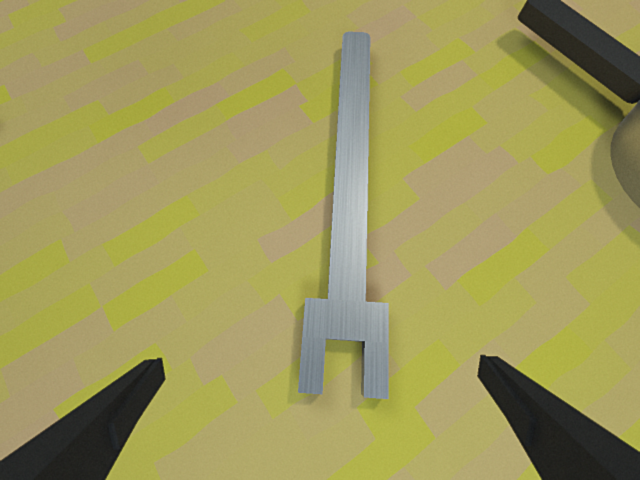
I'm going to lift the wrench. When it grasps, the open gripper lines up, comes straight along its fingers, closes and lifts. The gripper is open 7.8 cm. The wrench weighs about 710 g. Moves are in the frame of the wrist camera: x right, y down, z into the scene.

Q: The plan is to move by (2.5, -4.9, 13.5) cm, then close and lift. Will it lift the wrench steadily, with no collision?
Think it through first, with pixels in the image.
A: Open fingertips: (298, 213) and (415, 212)
Their height above the table: 0.8 cm
Way in: clear.
The fingers overlap it by 0.8 cm from their tips.
Width at the pads: 2.2 cm
Once gripped, the pads press on it head-on.
Weight: about 710 g
Center of mass: (349, 198)
The pads can hold that.
Answer: Yes

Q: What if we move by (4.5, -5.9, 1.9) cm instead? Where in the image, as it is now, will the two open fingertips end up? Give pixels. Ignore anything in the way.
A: (339, 151) and (592, 149)

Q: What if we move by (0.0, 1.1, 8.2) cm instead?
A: (243, 325) and (398, 324)
